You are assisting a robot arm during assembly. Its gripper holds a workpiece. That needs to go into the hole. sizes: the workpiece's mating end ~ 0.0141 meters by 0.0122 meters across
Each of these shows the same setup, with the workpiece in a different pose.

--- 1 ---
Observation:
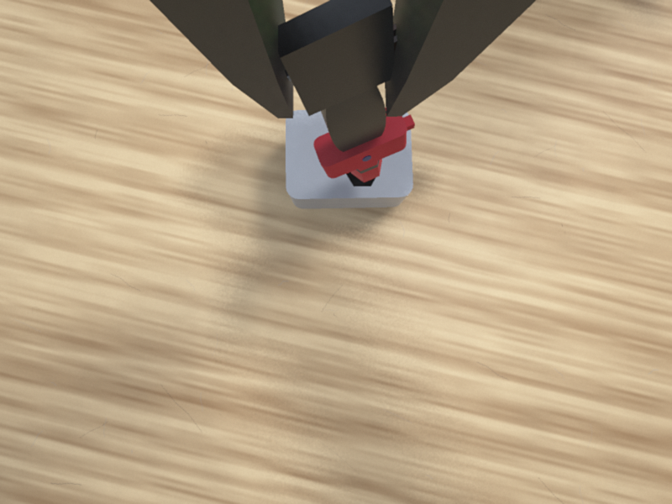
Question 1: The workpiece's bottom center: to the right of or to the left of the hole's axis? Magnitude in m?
Right, 0.0016 m

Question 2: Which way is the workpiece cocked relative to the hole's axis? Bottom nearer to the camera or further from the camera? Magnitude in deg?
Nearer, 1°

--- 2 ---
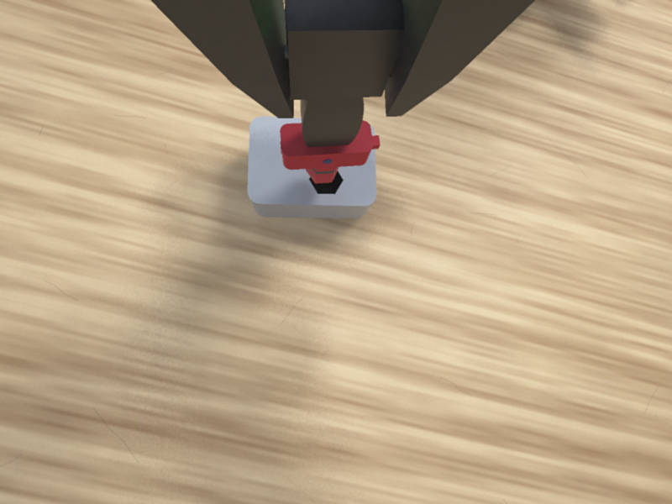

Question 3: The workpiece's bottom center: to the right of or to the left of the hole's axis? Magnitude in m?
Left, 0.0026 m

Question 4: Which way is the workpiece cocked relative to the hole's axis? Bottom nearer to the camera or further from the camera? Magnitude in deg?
0°

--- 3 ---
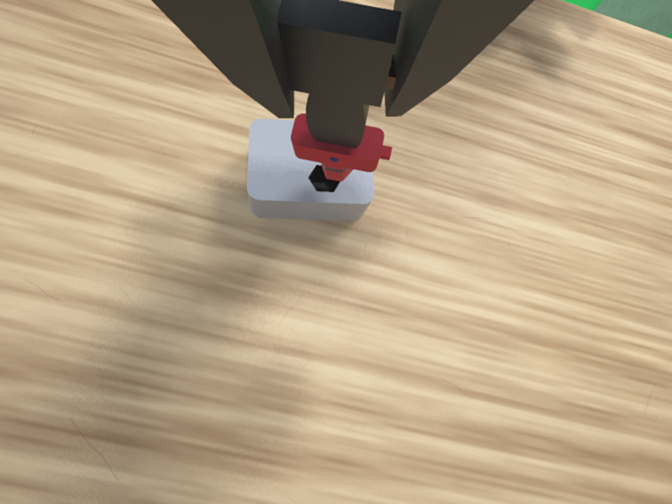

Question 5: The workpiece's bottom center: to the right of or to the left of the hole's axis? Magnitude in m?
Right, 0.0038 m

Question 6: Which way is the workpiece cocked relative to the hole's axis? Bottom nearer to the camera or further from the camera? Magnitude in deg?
Further, 10°

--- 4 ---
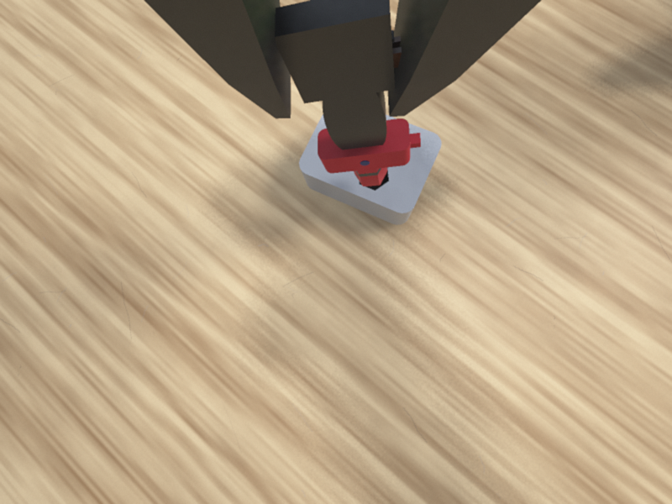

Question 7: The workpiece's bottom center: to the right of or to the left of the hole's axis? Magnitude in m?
Left, 0.0010 m

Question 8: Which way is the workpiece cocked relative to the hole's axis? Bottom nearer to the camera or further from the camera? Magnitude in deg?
Nearer, 2°
